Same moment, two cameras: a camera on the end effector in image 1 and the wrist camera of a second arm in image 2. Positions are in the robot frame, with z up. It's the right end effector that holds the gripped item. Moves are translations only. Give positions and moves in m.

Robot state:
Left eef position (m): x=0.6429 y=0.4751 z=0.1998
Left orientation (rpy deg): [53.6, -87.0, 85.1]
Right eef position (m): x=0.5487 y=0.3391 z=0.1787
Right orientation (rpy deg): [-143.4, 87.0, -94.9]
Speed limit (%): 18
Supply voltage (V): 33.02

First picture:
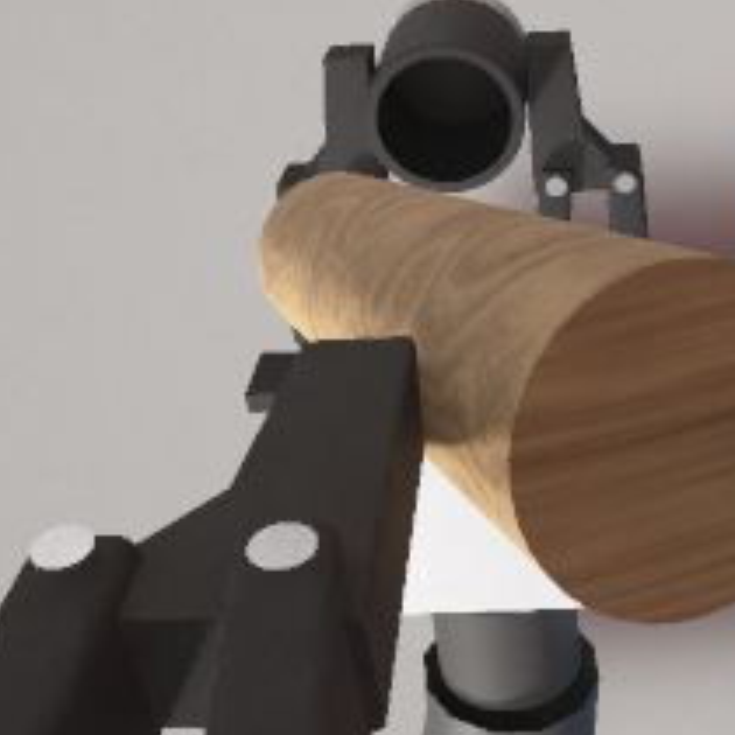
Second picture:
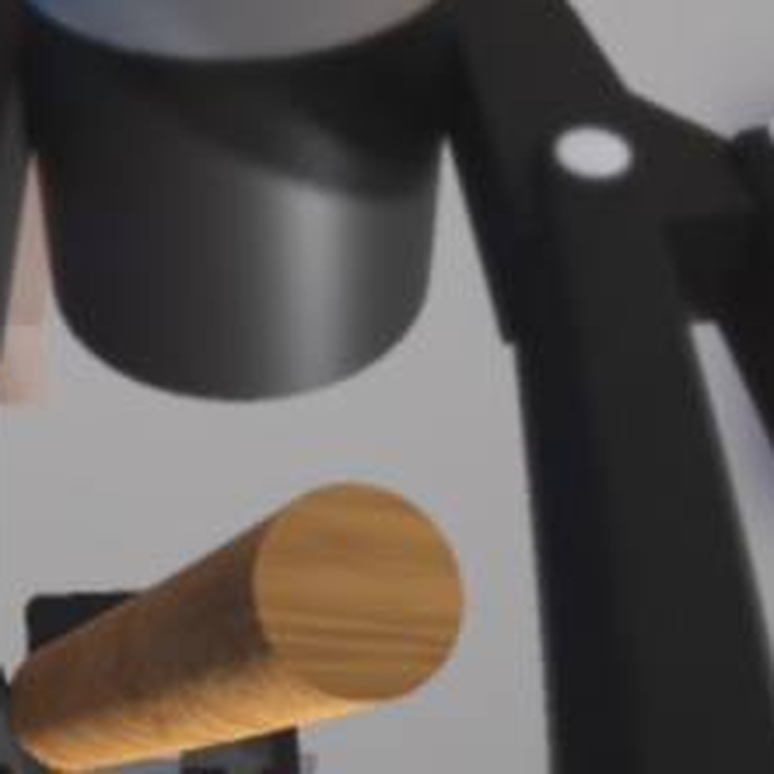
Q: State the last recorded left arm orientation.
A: [53.6, -87.0, 85.1]

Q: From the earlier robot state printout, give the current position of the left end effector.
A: x=0.6429 y=0.4751 z=0.1998

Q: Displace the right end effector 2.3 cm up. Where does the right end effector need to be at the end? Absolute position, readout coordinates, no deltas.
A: x=0.5487 y=0.3391 z=0.2017
